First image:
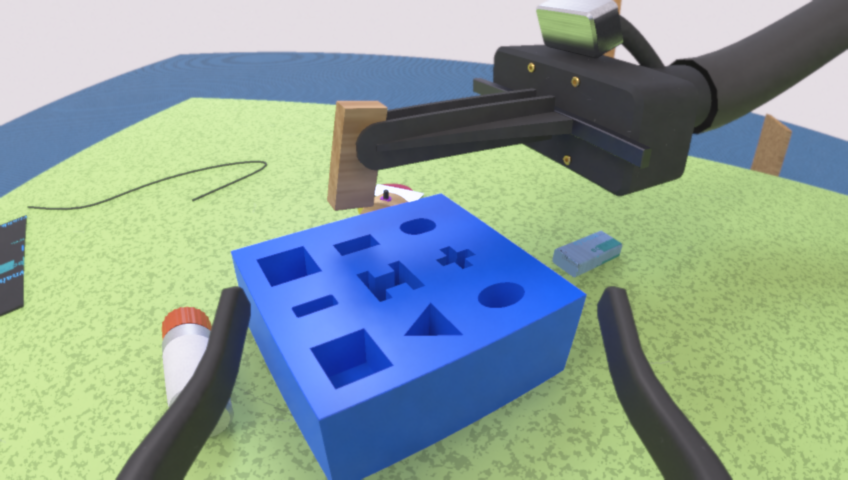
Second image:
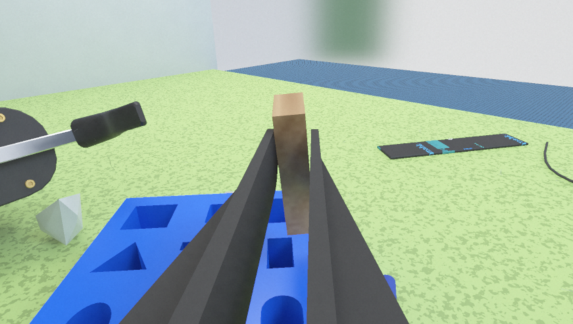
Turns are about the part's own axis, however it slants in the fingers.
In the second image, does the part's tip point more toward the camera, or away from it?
Away

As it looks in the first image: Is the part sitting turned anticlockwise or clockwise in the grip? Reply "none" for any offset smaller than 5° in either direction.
none
